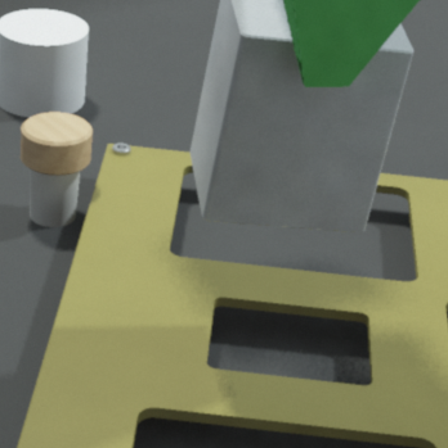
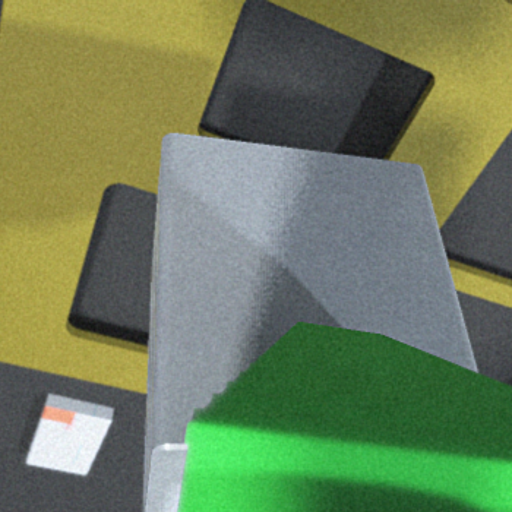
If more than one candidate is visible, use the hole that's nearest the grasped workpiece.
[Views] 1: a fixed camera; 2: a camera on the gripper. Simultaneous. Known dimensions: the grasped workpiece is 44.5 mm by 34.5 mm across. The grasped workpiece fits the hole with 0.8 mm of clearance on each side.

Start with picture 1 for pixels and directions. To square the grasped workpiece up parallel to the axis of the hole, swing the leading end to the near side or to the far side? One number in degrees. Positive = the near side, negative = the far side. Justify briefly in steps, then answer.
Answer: If it were straight, the grasped workpiece would be seen about 61° from end-on
It's seen about 57° from end-on
Its back end leans 61 - 57 = 4° to the near side, so its leading end points to the far side
Final answer: 4
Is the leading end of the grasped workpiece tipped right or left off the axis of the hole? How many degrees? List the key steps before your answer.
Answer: Leading end at [275, 190]
30 mm back along its center line: [296, 97]
If it were straight, that would be at [286, 92]
The difference has a component of 10.9 px right
At about 3.77 px/mm, that's 10.9 / 3.77 = 2.9 mm
Its back end leans asin(2.9 / 30) = 6° that way, so its leading end points left
Final answer: left, 6°
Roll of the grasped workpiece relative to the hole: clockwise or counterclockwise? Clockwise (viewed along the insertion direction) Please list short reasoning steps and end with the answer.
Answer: Across its leading end, its midline runs from [197, 184] to [351, 197]
Matched to the hole, that would run from [197, 175] to [352, 205]
So it's rolled about 11° counterclockwise
Final answer: counterclockwise
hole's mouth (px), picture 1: [290, 339]
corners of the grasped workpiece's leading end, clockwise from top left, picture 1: [190, 150], [339, 163], [363, 233], [204, 221]
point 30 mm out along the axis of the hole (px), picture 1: [302, 249]
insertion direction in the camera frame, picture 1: [-0.09, 0.91, 0.39]
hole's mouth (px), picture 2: [314, 106]
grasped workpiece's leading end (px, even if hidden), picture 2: [280, 222]
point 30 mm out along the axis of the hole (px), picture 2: [320, 184]
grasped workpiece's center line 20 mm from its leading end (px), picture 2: [289, 306]
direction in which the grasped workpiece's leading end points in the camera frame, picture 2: [-0.11, -0.81, 0.57]
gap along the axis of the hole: 47.3 mm
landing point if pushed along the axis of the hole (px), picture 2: [277, 89]
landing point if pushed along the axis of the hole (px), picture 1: [258, 334]
